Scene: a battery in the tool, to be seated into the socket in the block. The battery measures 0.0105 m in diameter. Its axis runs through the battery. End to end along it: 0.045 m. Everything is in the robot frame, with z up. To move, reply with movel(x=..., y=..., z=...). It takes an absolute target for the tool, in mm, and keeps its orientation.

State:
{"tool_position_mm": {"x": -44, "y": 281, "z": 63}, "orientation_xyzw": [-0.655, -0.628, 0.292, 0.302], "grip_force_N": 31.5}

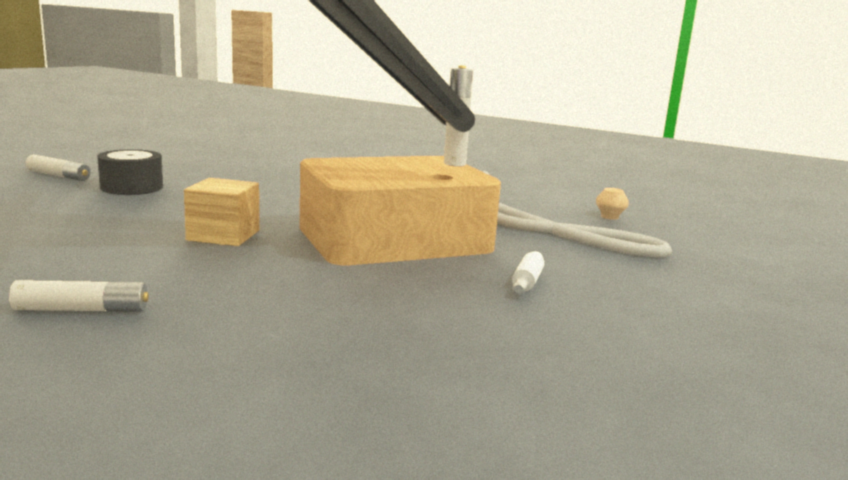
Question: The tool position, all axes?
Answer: {"x": -44, "y": 281, "z": 63}
